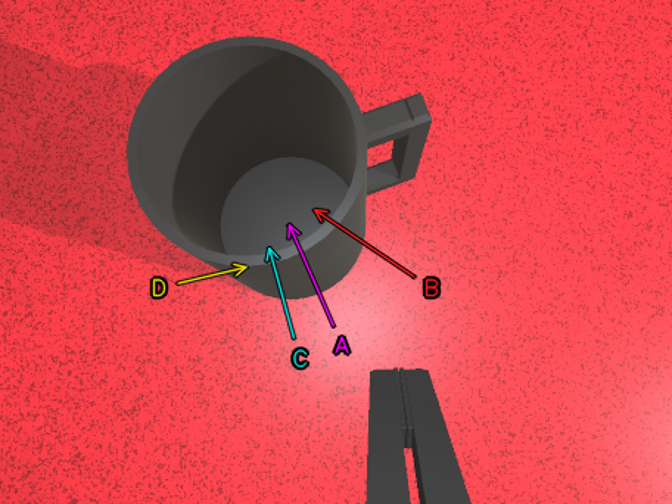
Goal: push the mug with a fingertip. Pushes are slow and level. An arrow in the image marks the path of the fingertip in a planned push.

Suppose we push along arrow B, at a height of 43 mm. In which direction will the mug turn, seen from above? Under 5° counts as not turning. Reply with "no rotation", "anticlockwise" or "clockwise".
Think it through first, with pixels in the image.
The push goes from (414, 276) to (314, 210).
In the image, it goes mostly left.
The center of mass is at (289, 197). Projected to the push's height, it's at (287, 192).
The push's line passes through the center of mass.
Pushing left, through the center of mass, slides it with almost no turn.
Answer: no rotation
